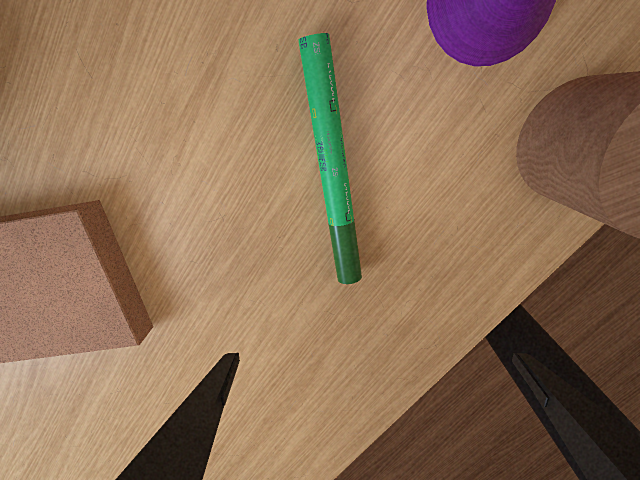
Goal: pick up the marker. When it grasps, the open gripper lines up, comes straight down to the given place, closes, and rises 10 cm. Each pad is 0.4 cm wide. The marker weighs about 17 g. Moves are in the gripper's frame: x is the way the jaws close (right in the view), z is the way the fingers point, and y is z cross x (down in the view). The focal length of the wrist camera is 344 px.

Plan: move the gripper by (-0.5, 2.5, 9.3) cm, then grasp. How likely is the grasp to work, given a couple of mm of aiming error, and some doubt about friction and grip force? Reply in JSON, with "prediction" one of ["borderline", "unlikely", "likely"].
{"prediction": "unlikely"}
